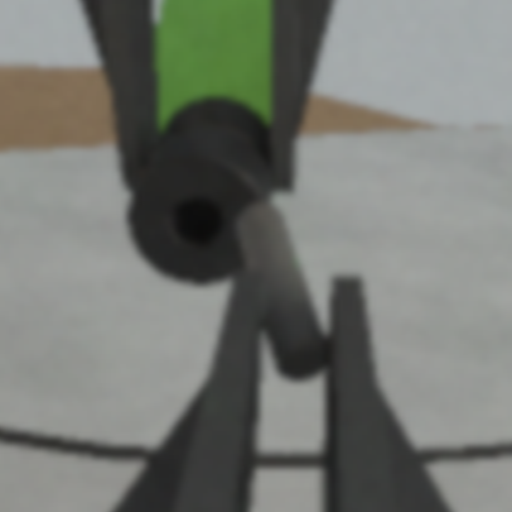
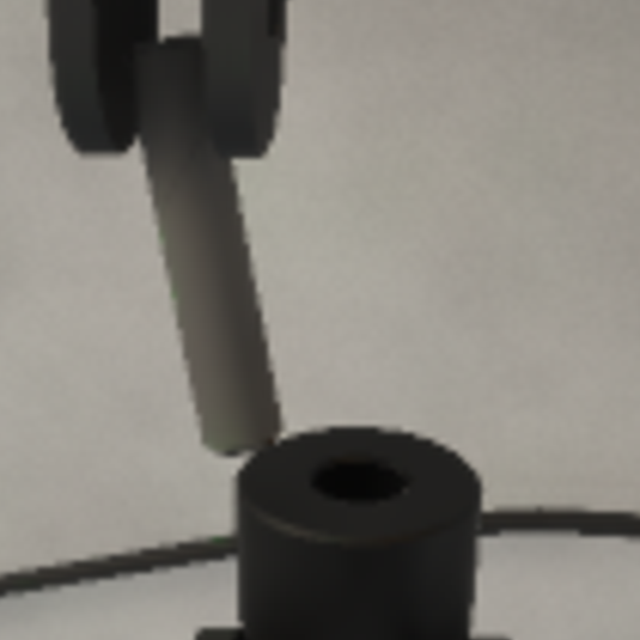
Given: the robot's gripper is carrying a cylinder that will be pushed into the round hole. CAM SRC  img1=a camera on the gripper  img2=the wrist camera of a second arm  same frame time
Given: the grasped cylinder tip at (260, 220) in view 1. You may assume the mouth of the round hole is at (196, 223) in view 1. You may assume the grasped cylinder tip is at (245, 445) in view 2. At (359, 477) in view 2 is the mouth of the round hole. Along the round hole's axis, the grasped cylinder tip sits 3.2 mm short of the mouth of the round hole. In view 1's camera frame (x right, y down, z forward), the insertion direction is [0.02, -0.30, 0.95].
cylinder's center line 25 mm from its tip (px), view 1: (295, 338)
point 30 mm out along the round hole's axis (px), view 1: (165, 333)
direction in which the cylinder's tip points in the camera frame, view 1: [-0.17, -0.42, 0.89]
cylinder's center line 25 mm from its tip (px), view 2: (177, 101)
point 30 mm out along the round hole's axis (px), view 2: (371, 73)
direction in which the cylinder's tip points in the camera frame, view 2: [0.17, 0.94, 0.30]
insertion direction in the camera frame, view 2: [-0.03, 0.90, 0.43]
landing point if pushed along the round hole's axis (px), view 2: (245, 485)
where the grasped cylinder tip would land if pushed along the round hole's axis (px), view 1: (261, 211)
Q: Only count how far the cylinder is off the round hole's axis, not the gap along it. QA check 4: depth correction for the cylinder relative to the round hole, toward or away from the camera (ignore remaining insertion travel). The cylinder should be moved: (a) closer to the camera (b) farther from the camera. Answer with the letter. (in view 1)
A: b
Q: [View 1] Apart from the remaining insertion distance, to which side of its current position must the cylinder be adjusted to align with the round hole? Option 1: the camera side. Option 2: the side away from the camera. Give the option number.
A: 2
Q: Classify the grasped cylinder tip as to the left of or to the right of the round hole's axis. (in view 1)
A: right
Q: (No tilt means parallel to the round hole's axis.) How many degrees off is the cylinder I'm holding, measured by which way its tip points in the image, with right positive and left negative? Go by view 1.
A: -13°
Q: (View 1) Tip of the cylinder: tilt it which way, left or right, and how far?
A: 13° to the right
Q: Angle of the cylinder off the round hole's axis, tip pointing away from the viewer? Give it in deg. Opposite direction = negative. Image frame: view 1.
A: -5
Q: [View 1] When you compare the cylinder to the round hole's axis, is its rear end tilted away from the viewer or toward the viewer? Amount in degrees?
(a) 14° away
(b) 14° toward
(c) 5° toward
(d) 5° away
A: d
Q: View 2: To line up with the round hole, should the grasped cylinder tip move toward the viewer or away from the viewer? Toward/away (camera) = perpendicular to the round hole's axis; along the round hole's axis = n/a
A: away
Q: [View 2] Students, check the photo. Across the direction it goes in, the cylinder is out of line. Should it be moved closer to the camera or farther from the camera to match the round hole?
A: Farther
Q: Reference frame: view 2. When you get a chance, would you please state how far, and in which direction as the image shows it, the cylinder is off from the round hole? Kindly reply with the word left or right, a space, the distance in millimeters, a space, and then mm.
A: left 8.4 mm
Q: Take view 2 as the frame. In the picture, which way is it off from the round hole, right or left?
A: left
